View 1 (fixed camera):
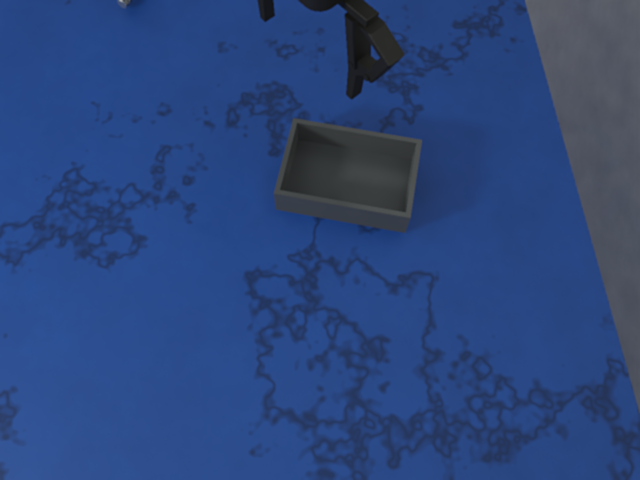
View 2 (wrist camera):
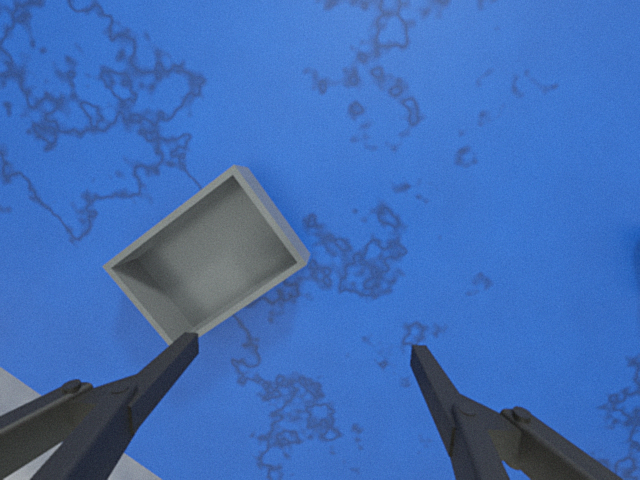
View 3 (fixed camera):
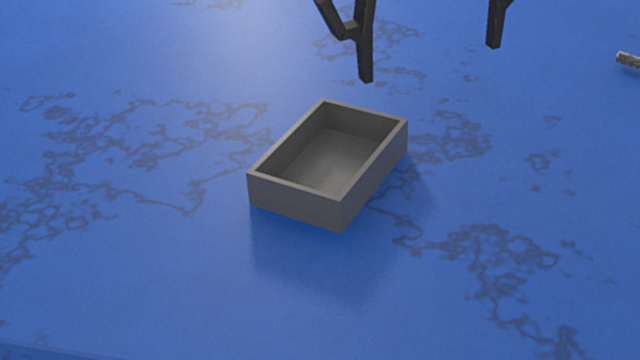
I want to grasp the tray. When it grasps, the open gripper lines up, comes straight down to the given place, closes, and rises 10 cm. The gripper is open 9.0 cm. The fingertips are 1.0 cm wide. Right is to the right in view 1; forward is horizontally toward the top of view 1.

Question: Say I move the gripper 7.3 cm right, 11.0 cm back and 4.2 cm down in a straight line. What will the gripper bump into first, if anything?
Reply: Nothing
